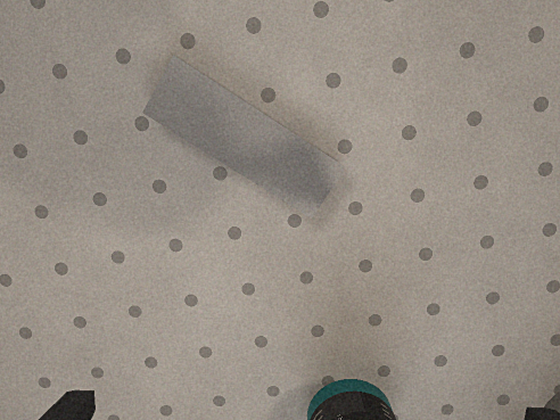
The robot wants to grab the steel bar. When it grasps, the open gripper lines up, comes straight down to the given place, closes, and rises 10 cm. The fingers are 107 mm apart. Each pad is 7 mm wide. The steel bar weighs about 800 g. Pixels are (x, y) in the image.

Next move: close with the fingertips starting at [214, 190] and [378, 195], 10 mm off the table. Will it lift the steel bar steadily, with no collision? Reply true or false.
false
